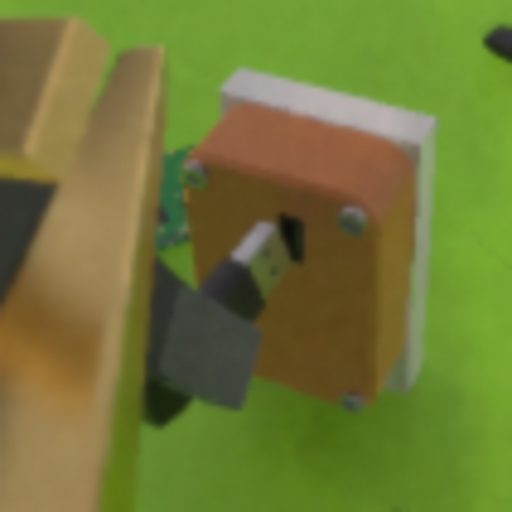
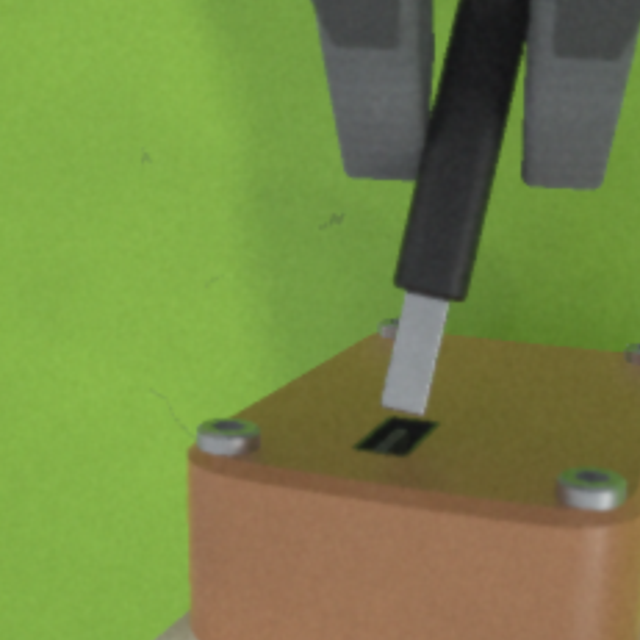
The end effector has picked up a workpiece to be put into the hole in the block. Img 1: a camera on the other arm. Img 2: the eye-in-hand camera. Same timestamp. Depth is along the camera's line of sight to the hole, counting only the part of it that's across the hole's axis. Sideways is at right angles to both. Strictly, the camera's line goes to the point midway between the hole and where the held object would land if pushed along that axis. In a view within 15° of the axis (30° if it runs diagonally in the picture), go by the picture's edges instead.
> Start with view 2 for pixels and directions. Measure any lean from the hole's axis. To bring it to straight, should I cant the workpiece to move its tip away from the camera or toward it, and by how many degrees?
Tip away from the camera, 6°
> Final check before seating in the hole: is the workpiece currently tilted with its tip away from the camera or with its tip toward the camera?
It is tilted with its tip 6° toward the camera.
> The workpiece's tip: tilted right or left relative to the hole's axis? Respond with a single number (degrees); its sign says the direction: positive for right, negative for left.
-10
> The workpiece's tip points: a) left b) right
a
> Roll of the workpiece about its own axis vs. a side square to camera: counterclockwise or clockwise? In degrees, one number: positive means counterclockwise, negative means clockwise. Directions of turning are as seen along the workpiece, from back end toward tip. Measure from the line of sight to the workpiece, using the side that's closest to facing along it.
-1
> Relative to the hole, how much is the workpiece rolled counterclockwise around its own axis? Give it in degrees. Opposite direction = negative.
13
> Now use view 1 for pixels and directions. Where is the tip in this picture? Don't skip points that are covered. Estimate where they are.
(276, 242)
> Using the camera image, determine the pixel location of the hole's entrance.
(291, 239)
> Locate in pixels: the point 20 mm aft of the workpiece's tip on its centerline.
(223, 308)
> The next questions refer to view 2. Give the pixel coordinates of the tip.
(405, 403)
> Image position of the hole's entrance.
(397, 435)
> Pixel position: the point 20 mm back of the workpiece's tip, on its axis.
(447, 216)
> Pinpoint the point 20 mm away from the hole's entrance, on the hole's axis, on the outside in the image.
(406, 252)
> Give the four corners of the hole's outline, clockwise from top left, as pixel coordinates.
(355, 448), (392, 417), (436, 423), (403, 455)
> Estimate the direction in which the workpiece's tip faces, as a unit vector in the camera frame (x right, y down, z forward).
[-0.22, 0.97, -0.04]
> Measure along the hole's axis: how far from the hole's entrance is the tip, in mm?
4.4 mm
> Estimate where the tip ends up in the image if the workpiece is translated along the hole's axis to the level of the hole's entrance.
(403, 443)
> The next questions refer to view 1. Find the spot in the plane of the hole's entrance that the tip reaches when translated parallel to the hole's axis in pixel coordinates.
(285, 229)
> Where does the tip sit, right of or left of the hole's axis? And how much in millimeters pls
2.2 mm left
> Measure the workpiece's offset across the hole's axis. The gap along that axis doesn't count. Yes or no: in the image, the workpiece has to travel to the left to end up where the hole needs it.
No
